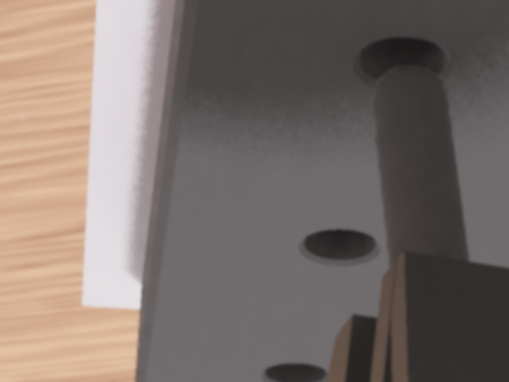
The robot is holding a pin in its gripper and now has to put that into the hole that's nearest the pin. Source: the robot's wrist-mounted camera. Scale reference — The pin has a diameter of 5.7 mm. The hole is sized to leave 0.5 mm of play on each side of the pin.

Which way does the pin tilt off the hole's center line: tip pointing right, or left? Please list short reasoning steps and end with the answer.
Tip at (406, 71)
10 mm back along its center line: (419, 185)
If it were straight, that would be at (406, 189)
The difference has a component of 13.2 px right
At about 13.96 px/mm, that's 13.2 / 13.96 = 0.9 mm
Its rear end leans asin(0.9 / 10) = 5° that way, so its tip points left
=> Left
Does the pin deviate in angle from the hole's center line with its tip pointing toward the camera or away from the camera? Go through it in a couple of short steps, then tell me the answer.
If it were straight, the pin would be seen about 57° from end-on
It's seen about 55° from end-on
Its rear end leans 57 - 55 = 2° toward the camera, so its tip points away from the camera
=> Away
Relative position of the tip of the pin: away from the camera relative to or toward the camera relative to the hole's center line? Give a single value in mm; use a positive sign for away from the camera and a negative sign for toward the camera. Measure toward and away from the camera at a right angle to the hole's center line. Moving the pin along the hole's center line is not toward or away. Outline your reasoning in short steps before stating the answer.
Tip at (406, 71), hole at (402, 65)
Gap along the axis ≈ 1.1 mm
Pushed straight in, it lands at (406, 59)
Its miss has a component of 5.4 px toward the camera
Scale that way ≈ 7.37 px/mm
Offset = 5.4 / 7.37 = 0.7 mm
=> -0.7
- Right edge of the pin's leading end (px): (423, 70)
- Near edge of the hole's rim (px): (402, 40)
